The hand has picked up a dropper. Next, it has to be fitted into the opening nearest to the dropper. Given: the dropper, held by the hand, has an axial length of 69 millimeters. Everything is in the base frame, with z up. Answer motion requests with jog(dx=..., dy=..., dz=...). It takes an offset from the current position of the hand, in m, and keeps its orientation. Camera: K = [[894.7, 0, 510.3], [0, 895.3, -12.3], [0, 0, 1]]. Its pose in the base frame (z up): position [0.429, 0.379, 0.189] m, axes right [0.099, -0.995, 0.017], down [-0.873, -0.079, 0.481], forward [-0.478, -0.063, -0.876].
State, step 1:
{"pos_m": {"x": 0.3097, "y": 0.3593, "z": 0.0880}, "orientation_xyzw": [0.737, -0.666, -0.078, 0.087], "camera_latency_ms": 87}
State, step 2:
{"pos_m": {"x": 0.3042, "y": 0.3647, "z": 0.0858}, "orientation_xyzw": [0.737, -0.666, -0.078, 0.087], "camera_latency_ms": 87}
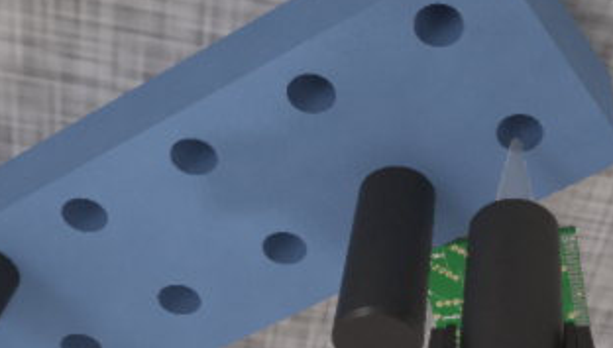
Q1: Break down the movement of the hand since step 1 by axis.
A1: {"x": -0.0055, "y": 0.0054, "z": -0.0022}

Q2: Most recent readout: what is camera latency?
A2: 87 ms
